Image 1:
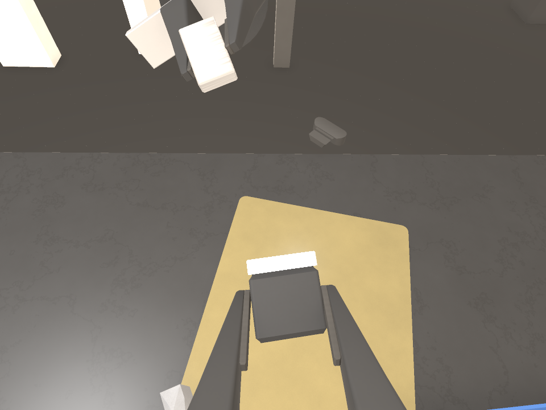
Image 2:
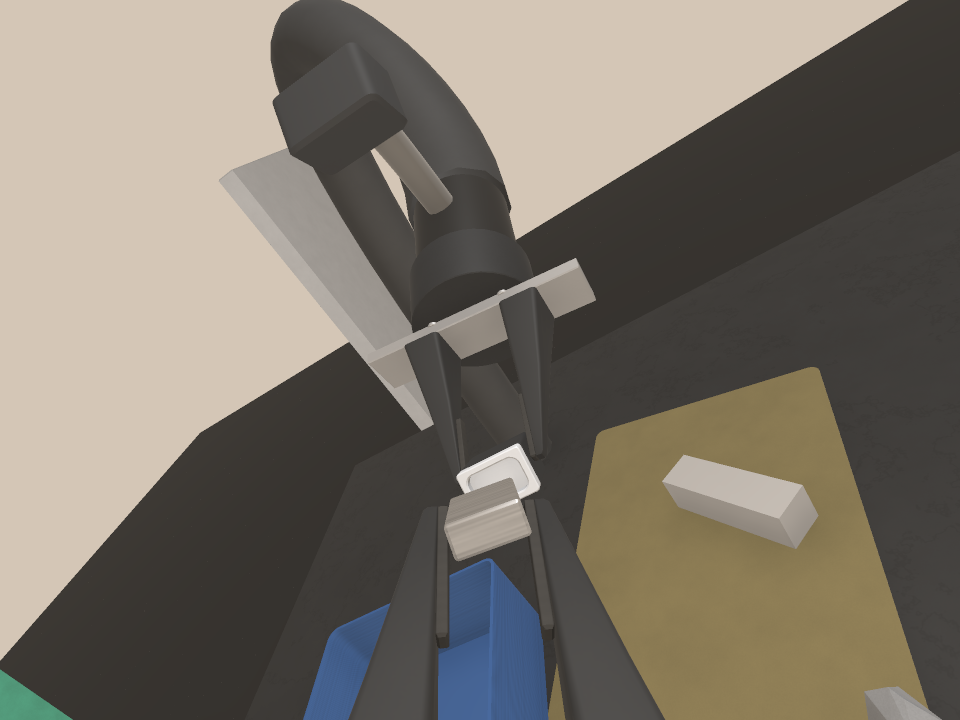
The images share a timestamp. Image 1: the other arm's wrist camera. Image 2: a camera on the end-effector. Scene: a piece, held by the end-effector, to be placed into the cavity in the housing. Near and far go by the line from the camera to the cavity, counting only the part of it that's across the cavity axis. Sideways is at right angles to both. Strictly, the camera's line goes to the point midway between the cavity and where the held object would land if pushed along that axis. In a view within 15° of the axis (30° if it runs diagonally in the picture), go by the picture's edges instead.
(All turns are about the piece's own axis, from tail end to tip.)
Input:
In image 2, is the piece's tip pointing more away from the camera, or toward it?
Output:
away

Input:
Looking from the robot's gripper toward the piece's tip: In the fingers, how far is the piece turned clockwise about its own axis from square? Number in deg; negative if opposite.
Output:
-16

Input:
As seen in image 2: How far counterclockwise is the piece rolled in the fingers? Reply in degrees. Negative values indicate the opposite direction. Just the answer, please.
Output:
16
